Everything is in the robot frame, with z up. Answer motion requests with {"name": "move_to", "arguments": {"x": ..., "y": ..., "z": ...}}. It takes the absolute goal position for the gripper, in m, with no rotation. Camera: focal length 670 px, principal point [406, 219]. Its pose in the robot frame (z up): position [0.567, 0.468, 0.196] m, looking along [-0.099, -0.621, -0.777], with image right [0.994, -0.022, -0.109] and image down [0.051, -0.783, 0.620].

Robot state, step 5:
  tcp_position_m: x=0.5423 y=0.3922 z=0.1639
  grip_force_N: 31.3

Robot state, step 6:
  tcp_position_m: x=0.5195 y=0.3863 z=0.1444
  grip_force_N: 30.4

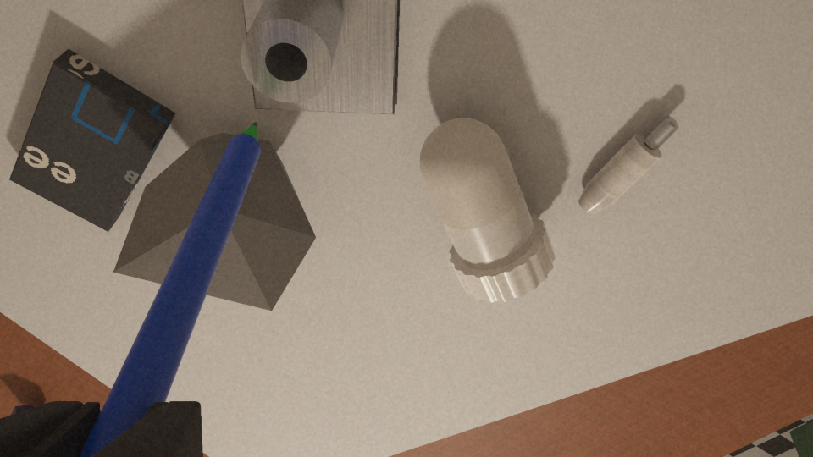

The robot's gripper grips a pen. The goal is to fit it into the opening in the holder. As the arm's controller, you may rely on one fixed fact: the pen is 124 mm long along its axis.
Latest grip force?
30.4 N
